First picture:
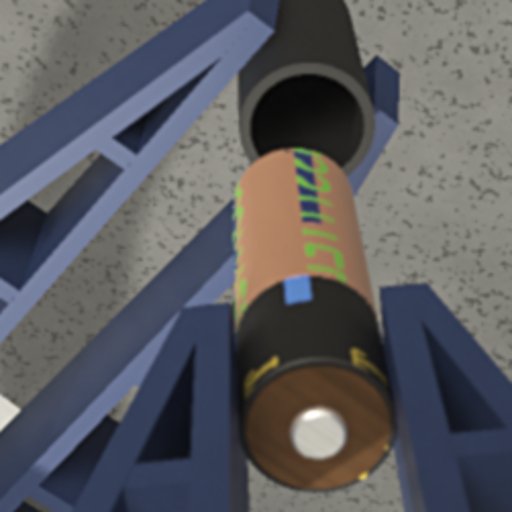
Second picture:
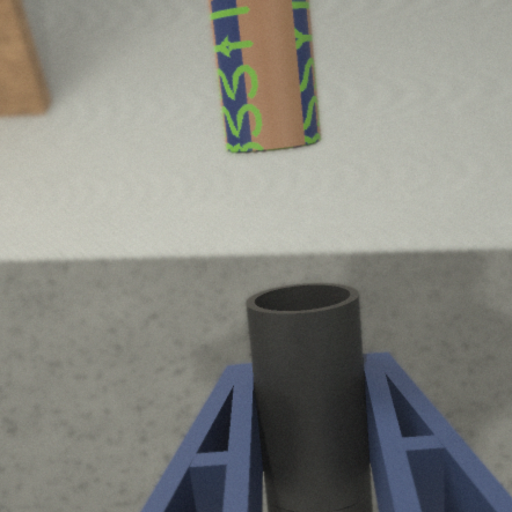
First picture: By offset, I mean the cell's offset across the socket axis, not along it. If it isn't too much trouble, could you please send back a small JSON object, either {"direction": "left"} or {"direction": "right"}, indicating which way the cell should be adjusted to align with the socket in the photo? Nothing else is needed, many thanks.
{"direction": "right"}
